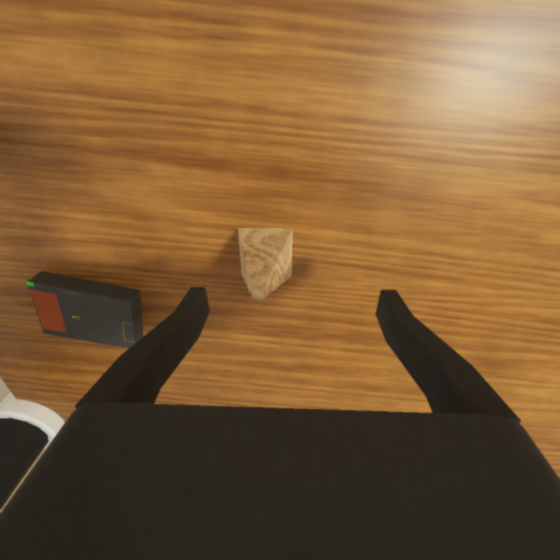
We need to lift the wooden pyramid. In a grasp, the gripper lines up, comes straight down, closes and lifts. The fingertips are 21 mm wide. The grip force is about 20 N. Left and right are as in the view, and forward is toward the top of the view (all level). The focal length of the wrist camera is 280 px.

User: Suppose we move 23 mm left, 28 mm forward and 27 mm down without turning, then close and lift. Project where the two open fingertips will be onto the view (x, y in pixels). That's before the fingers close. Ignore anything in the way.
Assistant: (179, 242) and (340, 243)

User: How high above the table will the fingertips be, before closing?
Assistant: 43 mm

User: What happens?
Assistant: The fingers miss it, and close on air.
